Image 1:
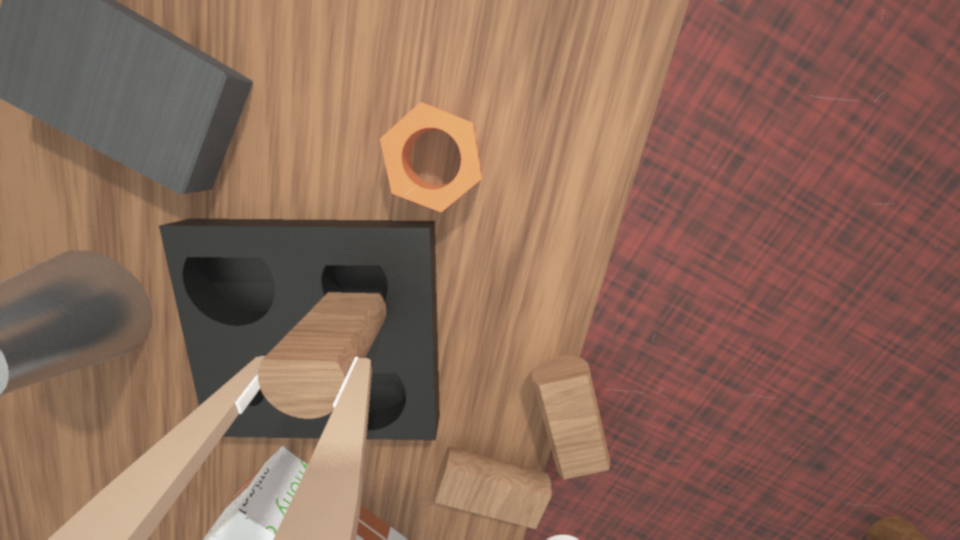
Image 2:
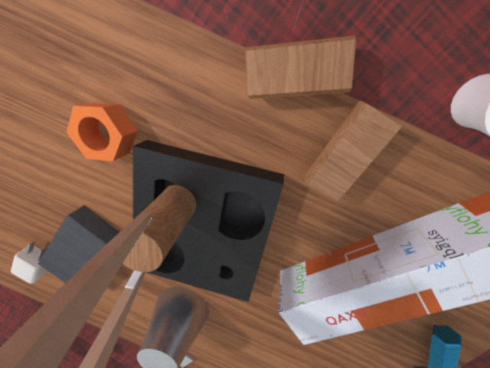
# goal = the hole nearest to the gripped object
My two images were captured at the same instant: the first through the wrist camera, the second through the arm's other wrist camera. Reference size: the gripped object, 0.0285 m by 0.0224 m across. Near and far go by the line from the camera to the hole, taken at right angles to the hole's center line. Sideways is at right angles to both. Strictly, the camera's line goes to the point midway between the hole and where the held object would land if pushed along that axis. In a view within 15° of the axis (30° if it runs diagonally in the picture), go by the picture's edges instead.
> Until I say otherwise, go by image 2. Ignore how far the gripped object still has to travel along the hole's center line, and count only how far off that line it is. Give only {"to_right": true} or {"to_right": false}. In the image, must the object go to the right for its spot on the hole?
{"to_right": false}
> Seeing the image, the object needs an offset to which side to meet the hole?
The left
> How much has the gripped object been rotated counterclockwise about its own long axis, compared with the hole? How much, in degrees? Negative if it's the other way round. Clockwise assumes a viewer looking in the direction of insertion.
-0.7
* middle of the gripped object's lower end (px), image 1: (355, 309)
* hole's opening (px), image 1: (354, 285)
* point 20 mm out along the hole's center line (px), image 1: (338, 300)
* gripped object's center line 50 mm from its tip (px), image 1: (311, 369)
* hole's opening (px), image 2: (165, 197)
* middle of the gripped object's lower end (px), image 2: (178, 202)
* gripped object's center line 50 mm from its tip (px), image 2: (144, 243)
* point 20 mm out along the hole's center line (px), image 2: (151, 210)
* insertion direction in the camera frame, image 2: [0.17, -0.40, 0.90]
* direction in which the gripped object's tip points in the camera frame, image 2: [0.13, -0.40, 0.91]
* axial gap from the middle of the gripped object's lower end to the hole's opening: 1.7 mm
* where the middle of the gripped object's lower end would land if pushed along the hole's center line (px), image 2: (178, 201)
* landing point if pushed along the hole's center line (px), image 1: (356, 308)
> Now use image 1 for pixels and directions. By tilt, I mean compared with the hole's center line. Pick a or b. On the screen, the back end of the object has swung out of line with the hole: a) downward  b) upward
a
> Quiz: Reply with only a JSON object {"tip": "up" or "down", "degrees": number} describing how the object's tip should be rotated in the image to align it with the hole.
{"tip": "down", "degrees": 1.9}
